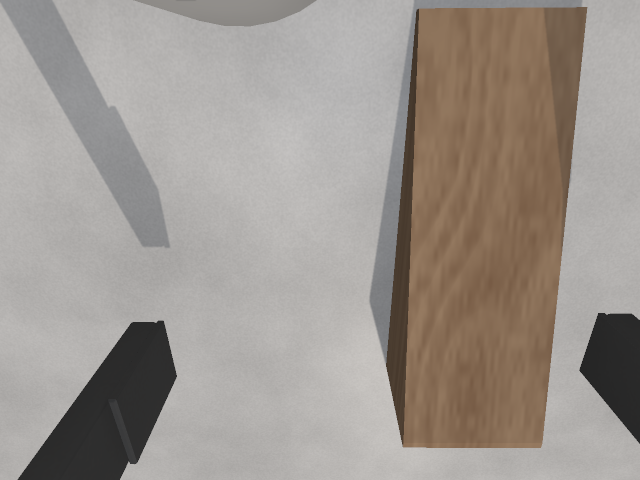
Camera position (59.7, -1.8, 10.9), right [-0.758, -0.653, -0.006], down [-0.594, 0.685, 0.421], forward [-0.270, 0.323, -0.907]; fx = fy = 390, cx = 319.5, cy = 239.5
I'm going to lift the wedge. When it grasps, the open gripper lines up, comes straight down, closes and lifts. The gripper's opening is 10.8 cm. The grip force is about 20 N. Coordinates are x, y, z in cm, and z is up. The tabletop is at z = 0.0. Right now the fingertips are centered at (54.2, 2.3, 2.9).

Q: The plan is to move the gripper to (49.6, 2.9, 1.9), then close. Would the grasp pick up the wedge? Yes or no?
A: Yes
